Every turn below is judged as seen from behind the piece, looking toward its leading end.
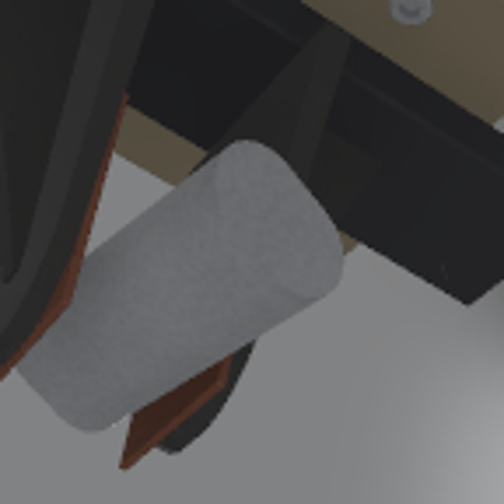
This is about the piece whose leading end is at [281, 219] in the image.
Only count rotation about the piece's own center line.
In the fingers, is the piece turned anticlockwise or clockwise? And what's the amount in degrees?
20° anticlockwise
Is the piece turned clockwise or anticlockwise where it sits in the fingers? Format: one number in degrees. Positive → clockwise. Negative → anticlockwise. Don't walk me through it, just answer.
-20
